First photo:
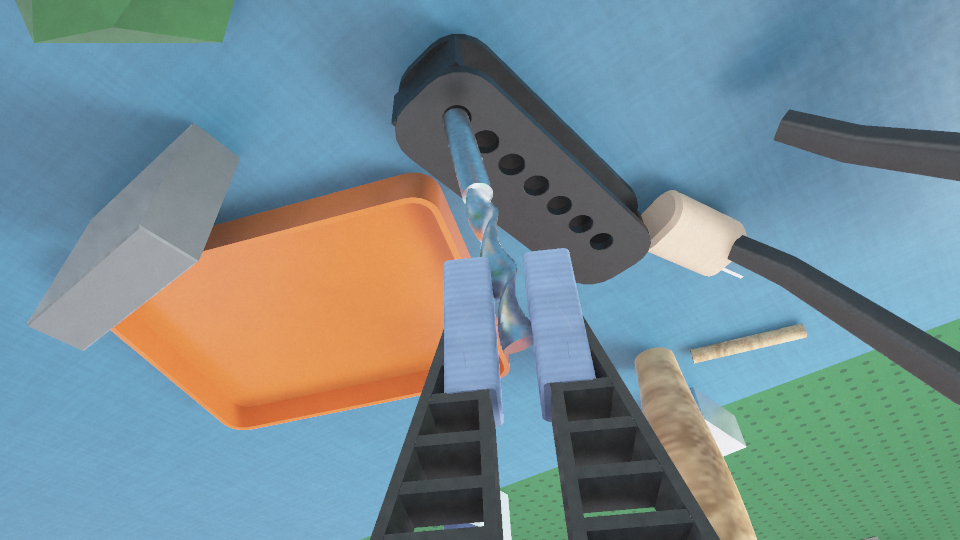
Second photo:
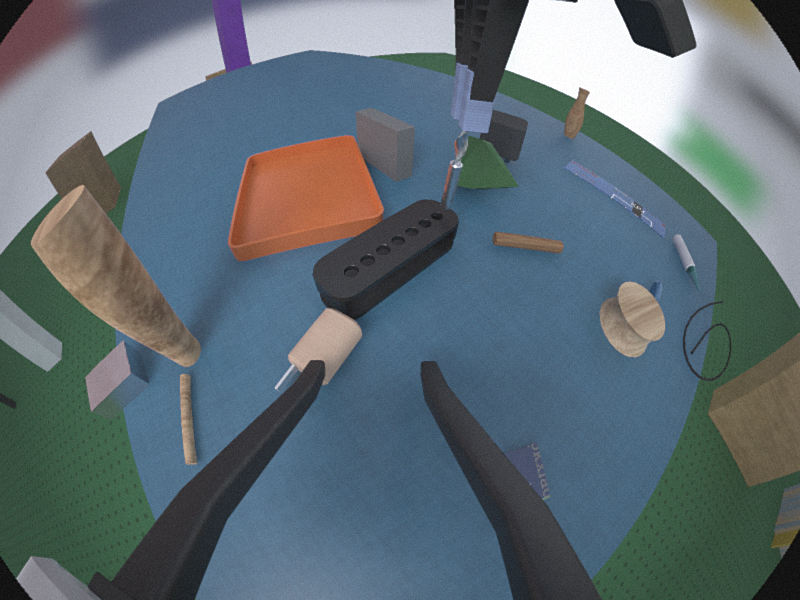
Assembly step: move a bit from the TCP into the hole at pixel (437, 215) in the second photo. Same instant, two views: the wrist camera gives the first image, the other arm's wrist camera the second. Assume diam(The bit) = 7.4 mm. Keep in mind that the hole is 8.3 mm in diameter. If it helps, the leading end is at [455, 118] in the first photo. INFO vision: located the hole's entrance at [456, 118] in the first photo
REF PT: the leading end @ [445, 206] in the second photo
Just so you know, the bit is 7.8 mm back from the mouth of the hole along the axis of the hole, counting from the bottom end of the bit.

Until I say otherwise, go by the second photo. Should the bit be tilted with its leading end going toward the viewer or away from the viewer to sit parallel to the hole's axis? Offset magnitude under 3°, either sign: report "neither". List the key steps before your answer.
If it were straight, the bit would be seen about 53° from end-on
It's seen about 46° from end-on
Its rear end leans 53 - 46 = 7° toward the viewer, so its leading end points away from the viewer
Answer: Toward
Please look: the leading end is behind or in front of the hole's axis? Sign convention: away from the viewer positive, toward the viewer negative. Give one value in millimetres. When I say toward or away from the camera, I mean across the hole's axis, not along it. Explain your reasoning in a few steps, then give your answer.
The second photo: leading end at [445, 206], hole at [437, 215]
The first photo: leading end at [455, 118], hole at [456, 118]
Let g be the gap along the axis, d the offset away from the second photo's camera, and s the offset to the right in the second photo
s ≈ 4.5 mm
In the second photo it looks 6.9 mm out along the axis: 0.78 g + 0.63 d - 0.01 s = 6.9
In the first photo it looks -0.5 mm across the axis (right is positive): -0.98 d + 0.19 s = -0.5
Solving: g = 7.8 mm, d = 1.4 mm
Answer: +1.4
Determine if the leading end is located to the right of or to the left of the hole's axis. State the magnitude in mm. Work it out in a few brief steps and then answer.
Leading end at [445, 206], hole at [437, 215]
Gap along the axis ≈ 7.8 mm
Pushed straight in, it lands at [443, 215]
Its miss has a component of 6.6 px to the right
Scale that way ≈ 1.49 px/mm
Offset = 6.6 / 1.49 = 4.4 mm
Answer: 4.4 mm right
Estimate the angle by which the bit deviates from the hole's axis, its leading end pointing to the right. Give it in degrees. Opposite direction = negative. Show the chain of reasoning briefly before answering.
Leading end at [445, 206]
50 mm back along its center line: [461, 144]
If it were straight, that would be at [456, 138]
The difference has a component of 5.3 px to the right
At about 1.84 px/mm, that's 5.3 / 1.84 = 2.9 mm
Its rear end leans asin(2.9 / 50) = 3° that way, so its leading end points to the left
Answer: -3
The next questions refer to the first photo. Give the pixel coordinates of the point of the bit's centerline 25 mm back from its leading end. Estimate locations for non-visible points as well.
[470, 169]
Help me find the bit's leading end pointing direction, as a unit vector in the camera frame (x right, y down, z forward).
[-0.18, -0.68, 0.71]
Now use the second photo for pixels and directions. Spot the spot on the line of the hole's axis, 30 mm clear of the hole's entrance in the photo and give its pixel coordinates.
[442, 178]
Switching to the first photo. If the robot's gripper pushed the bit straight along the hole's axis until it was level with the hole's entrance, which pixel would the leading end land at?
[454, 104]
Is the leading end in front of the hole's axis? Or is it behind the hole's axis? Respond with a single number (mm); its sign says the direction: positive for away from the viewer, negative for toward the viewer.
-4.6
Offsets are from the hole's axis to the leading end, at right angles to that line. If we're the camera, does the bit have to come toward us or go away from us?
away from us
